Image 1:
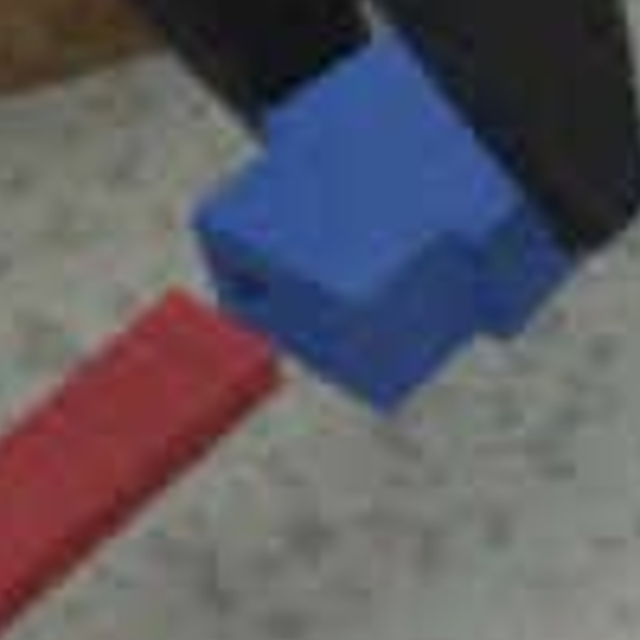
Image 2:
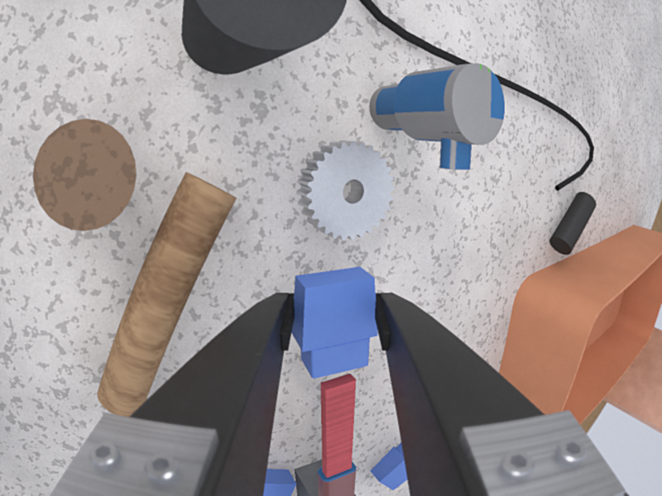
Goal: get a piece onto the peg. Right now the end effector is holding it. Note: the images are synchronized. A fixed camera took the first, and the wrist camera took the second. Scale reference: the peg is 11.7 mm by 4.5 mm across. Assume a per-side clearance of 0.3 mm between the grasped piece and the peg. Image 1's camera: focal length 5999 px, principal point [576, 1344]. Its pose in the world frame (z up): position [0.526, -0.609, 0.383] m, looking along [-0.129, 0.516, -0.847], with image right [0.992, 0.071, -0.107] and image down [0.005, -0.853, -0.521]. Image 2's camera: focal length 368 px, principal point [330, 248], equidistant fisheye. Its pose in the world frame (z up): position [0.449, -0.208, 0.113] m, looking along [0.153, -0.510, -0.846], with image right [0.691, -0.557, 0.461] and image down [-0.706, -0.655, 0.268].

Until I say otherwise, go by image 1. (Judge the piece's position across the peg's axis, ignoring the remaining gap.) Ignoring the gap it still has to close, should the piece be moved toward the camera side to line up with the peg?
Yes
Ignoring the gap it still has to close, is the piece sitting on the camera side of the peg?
No
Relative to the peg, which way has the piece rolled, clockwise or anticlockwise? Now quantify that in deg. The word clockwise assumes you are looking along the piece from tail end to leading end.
clockwise, 6°
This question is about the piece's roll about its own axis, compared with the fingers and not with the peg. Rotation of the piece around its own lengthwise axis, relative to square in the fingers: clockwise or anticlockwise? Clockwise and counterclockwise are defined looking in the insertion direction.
anticlockwise
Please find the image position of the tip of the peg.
[229, 335]
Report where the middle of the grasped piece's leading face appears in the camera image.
[288, 315]
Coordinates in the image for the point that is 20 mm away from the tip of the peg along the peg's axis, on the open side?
[403, 183]
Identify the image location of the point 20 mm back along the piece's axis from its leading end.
[460, 165]
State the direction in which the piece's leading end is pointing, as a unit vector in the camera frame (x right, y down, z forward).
[-0.68, 0.66, -0.32]
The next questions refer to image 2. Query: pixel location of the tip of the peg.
[338, 381]
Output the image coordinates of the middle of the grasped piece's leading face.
[334, 362]
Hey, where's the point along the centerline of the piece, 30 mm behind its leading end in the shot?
[334, 279]
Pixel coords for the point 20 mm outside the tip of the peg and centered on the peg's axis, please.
[339, 330]
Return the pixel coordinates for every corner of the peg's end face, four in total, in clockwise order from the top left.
[319, 382], [350, 373], [356, 379], [325, 390]
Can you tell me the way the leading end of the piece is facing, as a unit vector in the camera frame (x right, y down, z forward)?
[0.00, 0.95, 0.30]
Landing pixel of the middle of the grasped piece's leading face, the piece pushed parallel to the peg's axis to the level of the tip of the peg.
[334, 376]
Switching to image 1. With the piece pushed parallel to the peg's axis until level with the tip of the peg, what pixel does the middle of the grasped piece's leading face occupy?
[236, 361]
